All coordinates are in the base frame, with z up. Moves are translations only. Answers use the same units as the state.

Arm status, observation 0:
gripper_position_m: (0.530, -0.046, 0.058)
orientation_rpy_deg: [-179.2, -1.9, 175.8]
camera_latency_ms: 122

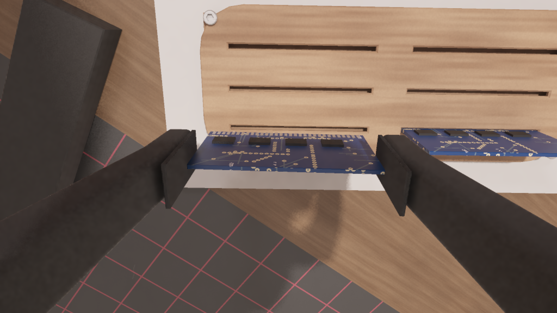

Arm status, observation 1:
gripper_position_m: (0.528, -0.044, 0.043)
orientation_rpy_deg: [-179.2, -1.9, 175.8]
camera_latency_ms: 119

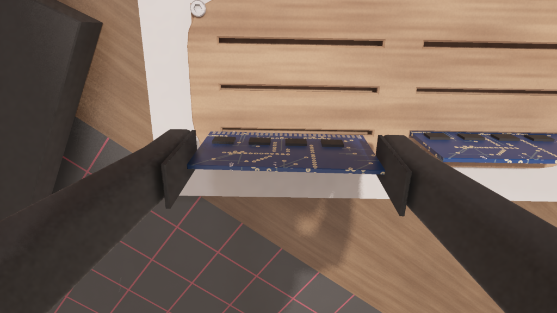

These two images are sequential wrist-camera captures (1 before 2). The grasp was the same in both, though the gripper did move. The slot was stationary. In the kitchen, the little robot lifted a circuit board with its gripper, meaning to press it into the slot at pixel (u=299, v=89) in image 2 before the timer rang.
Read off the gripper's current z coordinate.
0.043
